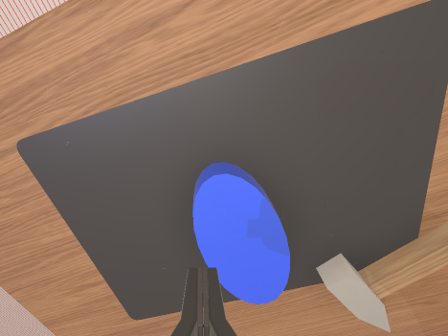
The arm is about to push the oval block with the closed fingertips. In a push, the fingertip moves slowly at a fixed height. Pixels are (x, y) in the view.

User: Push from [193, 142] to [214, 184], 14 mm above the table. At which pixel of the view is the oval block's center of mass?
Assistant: [242, 241]

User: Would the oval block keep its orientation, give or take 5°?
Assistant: Yes
